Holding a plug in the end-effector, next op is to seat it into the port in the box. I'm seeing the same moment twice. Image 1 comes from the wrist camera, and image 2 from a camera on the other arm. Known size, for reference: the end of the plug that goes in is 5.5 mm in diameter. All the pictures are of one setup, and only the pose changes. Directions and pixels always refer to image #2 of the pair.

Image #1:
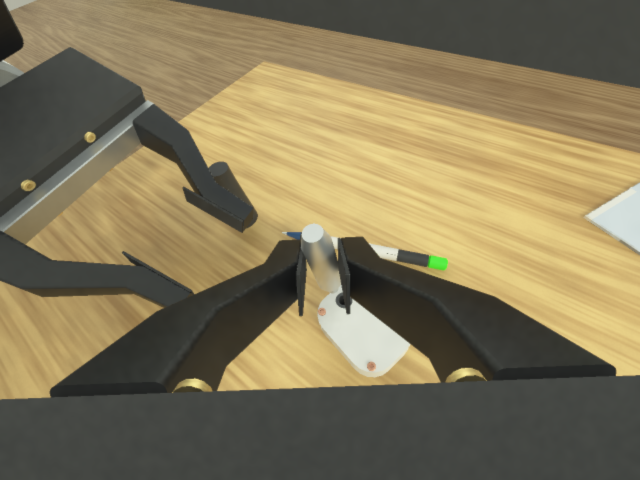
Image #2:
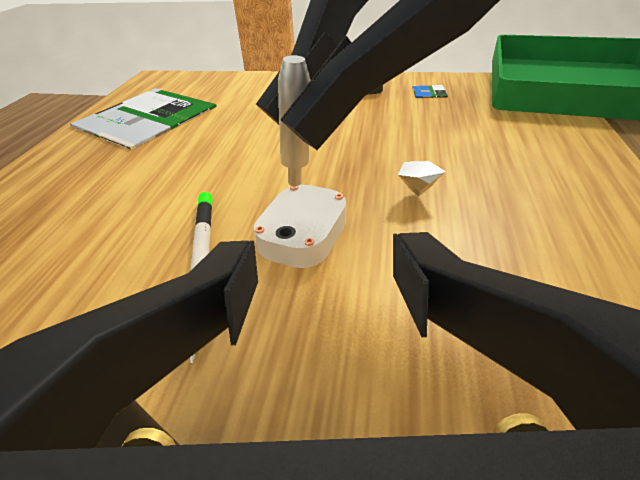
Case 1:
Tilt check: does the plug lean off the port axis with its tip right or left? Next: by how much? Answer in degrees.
Left, 4°
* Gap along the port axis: 26.7 mm

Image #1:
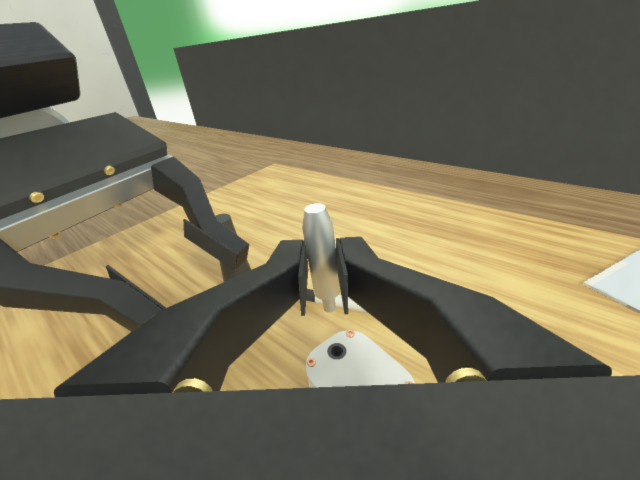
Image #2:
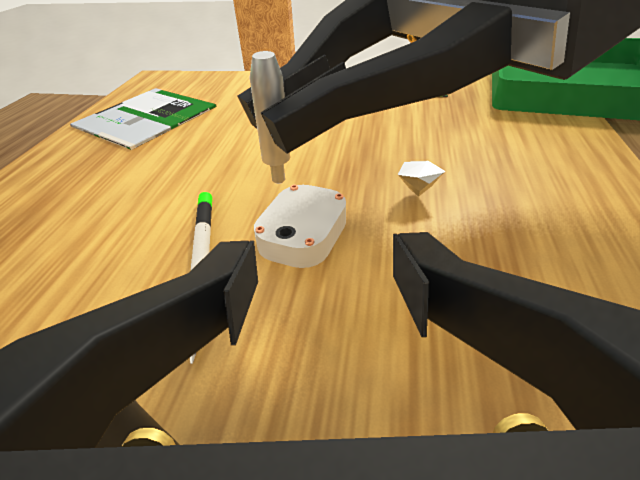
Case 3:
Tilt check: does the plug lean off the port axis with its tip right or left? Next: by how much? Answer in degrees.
0°
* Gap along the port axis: 28.9 mm

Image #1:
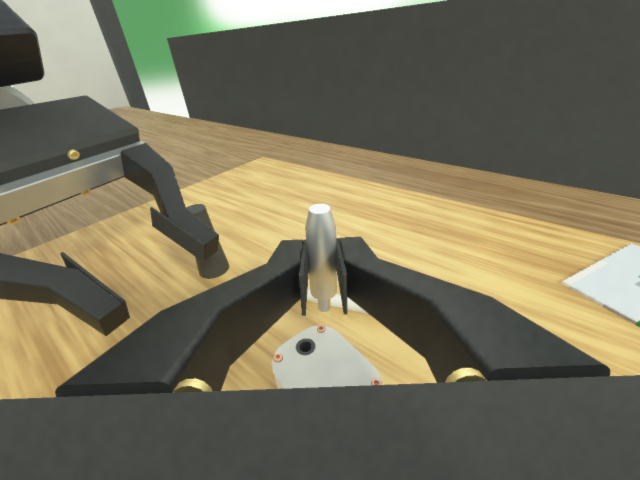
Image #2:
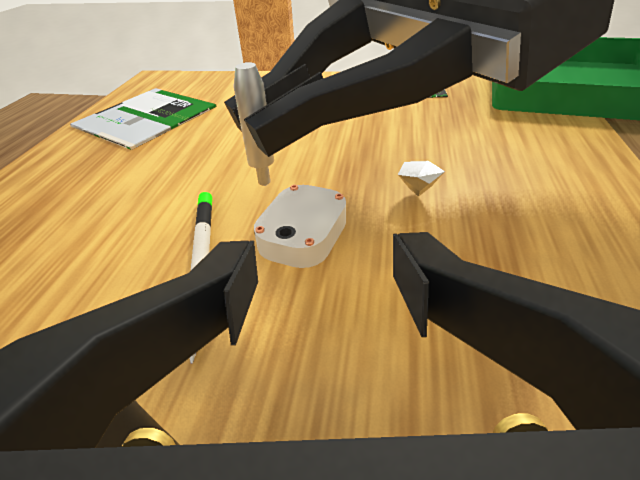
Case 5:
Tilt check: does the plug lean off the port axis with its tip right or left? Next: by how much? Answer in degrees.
0°
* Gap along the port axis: 22.2 mm

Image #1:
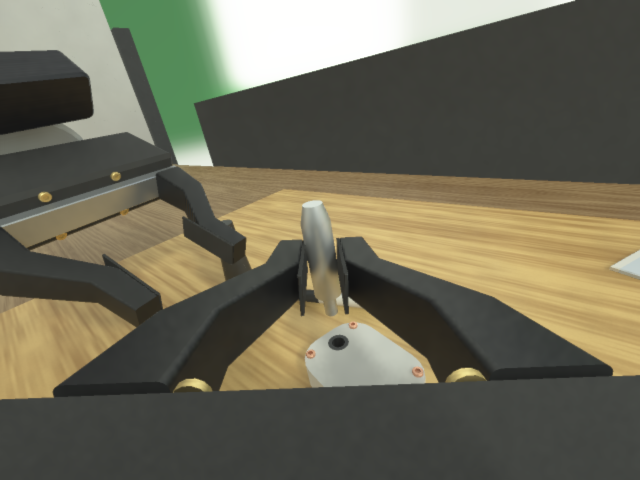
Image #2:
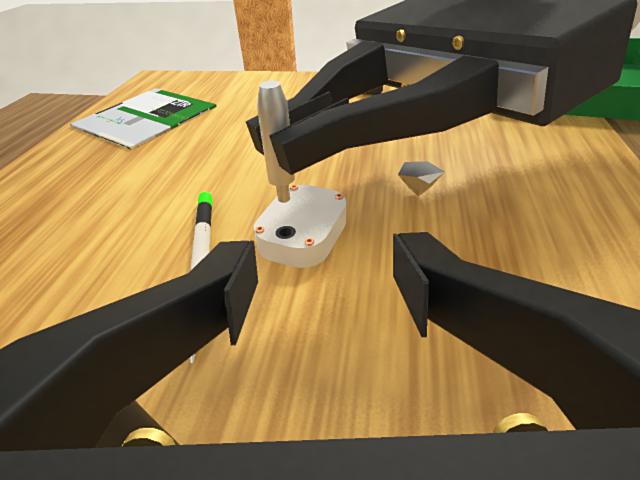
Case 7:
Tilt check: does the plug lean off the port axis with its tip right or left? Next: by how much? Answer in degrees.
0°
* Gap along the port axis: 17.9 mm

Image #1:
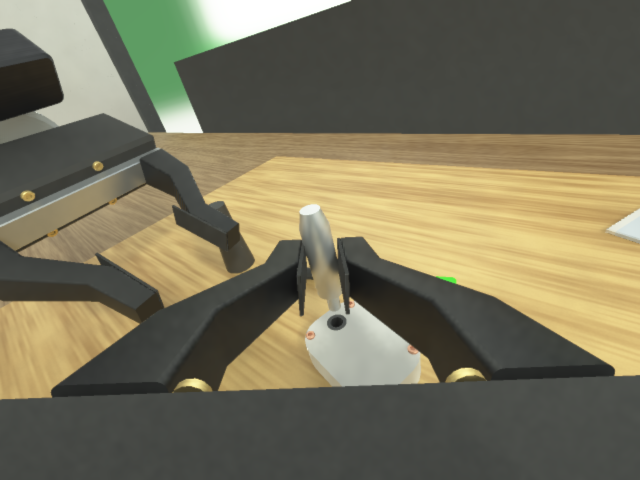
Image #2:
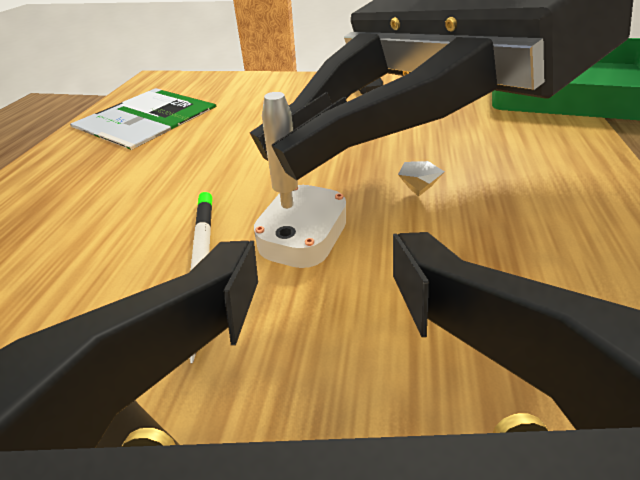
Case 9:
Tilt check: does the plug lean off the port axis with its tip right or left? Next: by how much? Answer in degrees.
0°
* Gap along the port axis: 12.8 mm
